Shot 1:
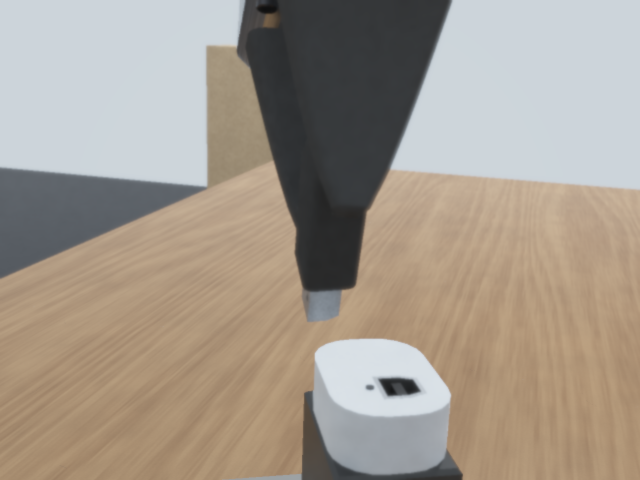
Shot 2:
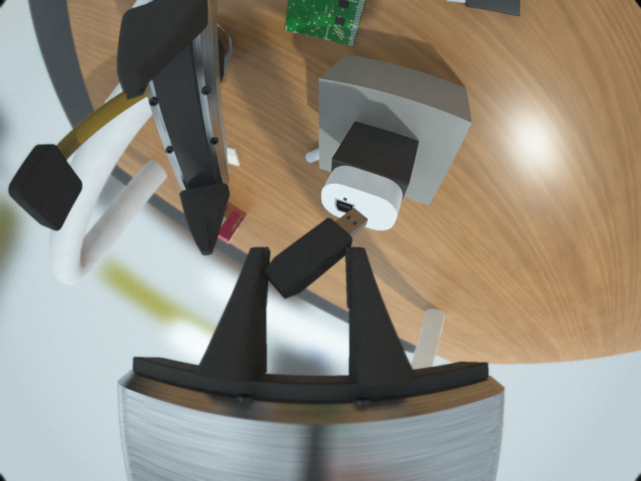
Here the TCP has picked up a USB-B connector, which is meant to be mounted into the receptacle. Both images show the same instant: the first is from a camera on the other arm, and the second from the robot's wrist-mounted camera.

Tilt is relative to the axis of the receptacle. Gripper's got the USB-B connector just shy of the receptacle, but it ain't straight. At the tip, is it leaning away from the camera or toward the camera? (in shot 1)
Away
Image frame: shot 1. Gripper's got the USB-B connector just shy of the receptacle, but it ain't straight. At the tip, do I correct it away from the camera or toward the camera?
Toward
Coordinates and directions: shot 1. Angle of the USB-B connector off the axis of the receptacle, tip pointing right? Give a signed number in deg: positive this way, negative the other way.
-4
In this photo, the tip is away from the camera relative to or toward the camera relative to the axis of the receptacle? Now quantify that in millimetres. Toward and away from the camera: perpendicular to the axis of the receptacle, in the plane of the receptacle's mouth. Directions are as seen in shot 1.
away, 6.6 mm
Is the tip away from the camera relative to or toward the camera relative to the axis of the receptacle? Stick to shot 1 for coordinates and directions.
away
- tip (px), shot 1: (320, 308)
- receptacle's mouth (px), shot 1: (399, 386)
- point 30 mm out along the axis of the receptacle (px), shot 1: (408, 256)
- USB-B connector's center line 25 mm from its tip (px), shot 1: (329, 222)
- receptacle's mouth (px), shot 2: (344, 207)
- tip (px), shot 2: (360, 218)
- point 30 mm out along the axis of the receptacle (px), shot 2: (321, 256)
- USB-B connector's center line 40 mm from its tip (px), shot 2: (284, 277)
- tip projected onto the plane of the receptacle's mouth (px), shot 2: (369, 193)
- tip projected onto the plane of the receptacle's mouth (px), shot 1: (318, 368)
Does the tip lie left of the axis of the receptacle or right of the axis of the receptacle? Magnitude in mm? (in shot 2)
right, 8.7 mm
